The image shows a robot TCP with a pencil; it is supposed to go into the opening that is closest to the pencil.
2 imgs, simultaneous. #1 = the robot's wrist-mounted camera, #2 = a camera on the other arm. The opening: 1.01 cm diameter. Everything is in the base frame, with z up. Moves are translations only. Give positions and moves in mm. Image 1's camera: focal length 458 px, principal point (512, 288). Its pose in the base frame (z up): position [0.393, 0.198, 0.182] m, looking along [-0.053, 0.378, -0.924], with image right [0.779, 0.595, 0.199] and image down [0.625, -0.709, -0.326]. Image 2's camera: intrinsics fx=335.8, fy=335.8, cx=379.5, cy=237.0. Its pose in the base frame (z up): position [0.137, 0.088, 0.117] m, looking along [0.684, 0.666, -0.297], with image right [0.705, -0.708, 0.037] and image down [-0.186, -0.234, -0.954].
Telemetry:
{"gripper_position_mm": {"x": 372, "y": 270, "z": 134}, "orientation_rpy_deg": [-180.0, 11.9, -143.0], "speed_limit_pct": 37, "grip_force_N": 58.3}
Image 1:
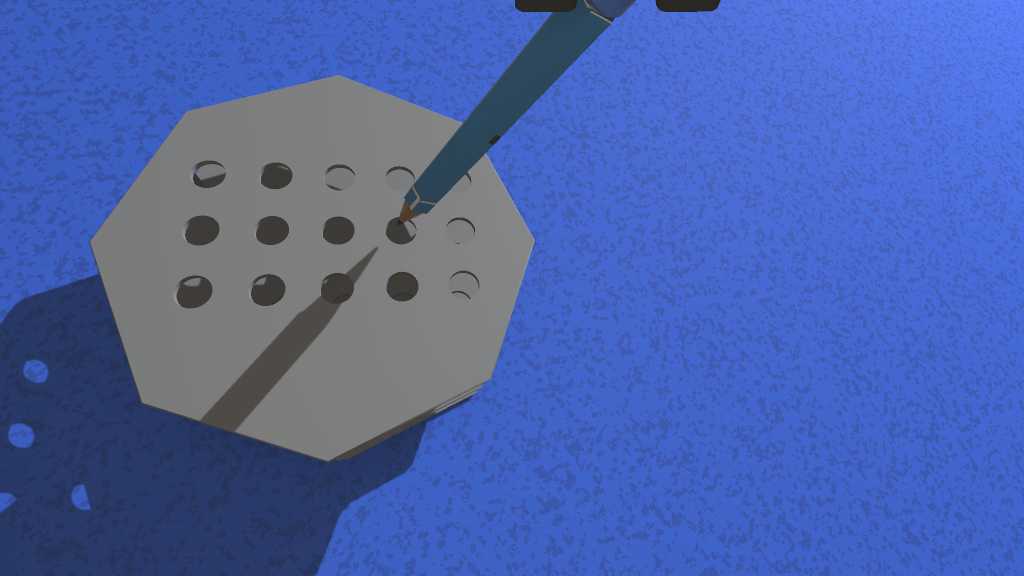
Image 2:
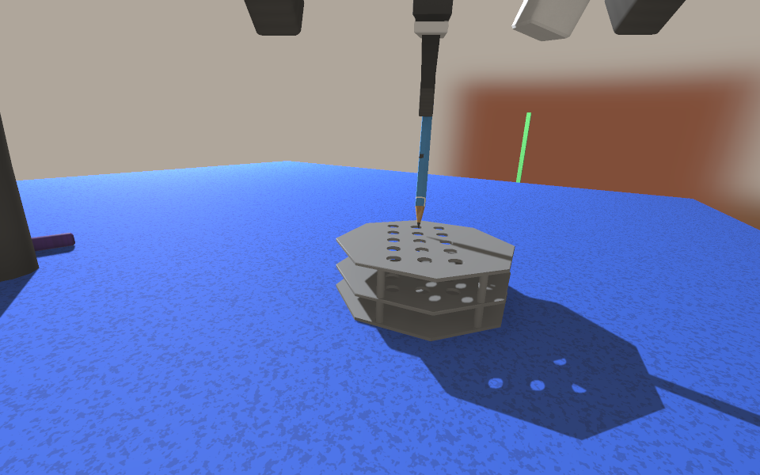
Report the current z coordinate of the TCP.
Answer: 134 mm
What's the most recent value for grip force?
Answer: 58.3 N
